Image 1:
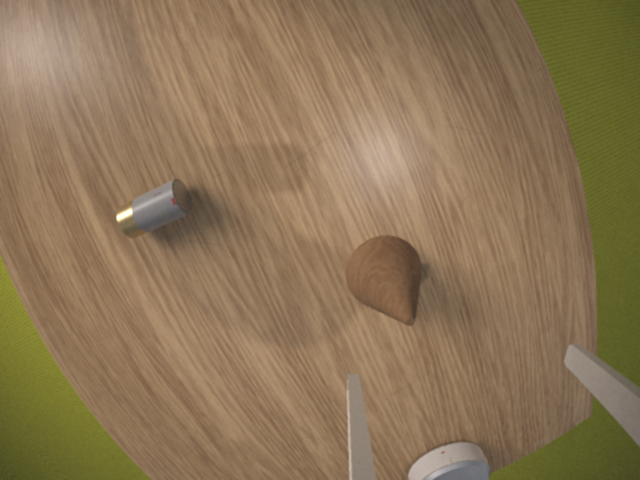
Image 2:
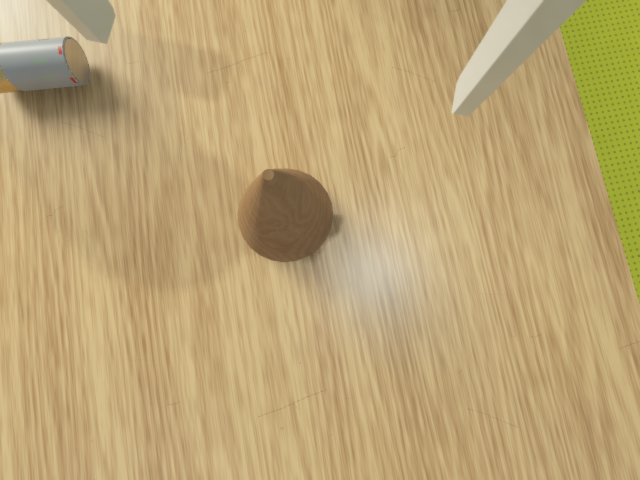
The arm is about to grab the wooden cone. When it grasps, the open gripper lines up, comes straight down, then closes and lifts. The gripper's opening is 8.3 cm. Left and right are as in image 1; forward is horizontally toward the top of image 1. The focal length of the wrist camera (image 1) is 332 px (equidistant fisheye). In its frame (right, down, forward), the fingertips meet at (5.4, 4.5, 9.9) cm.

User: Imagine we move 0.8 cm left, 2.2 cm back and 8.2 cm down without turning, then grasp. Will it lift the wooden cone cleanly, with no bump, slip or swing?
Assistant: No
